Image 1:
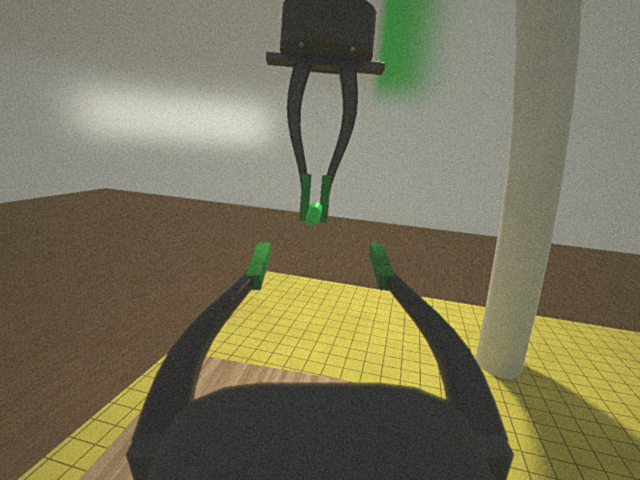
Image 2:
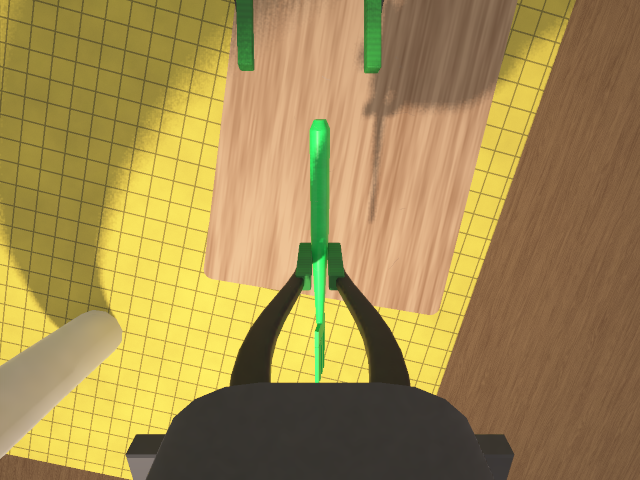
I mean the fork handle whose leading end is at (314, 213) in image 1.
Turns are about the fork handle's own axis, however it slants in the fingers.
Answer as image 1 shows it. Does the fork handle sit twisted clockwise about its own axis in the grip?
yes
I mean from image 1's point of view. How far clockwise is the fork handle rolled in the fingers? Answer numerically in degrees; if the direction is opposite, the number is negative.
11
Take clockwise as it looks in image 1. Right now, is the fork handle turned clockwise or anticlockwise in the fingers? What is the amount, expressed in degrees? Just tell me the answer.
clockwise, 11°
